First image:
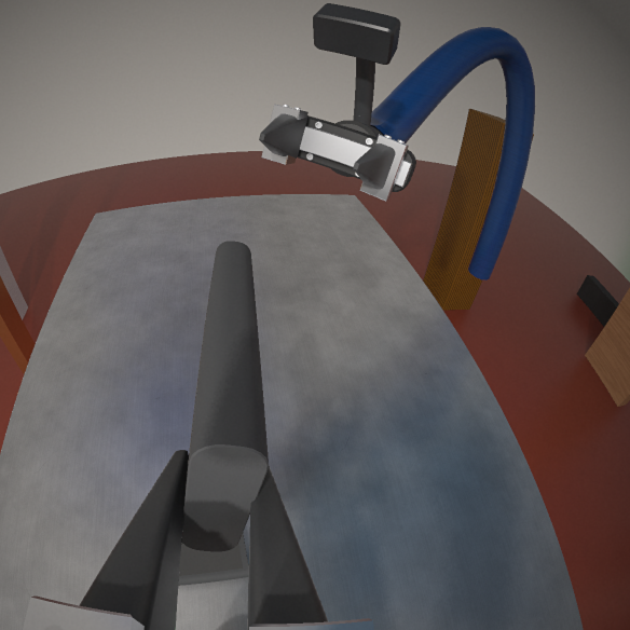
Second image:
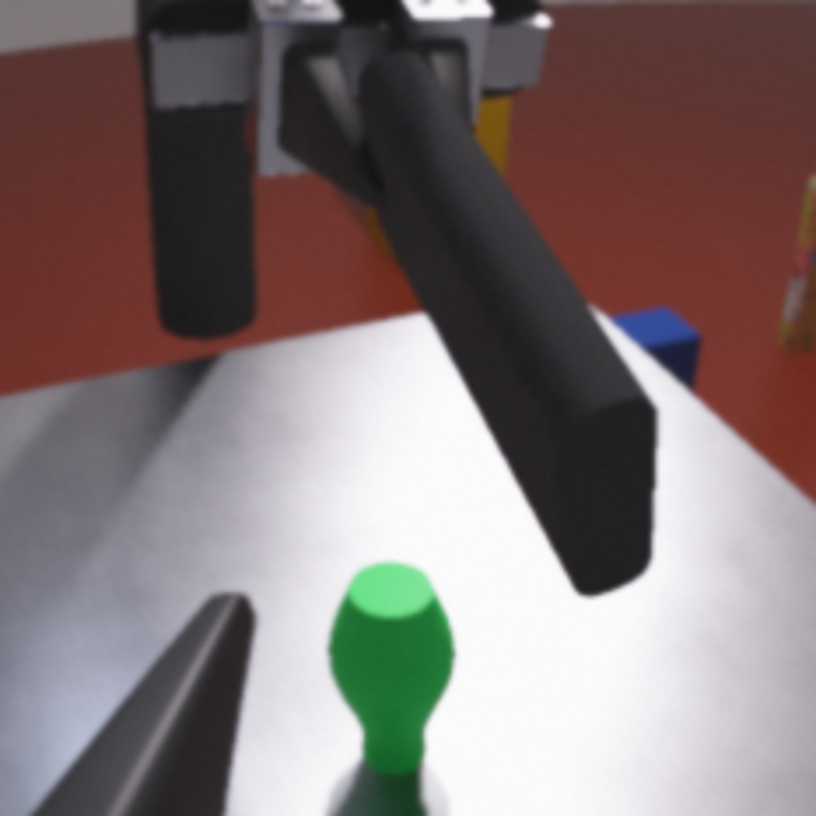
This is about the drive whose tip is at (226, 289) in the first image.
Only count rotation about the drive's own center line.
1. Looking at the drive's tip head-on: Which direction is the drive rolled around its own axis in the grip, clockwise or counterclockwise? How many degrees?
12° counterclockwise
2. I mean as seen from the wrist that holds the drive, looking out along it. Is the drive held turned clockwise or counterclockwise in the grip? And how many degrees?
12° clockwise
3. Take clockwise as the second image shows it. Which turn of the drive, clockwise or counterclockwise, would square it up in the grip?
Clockwise
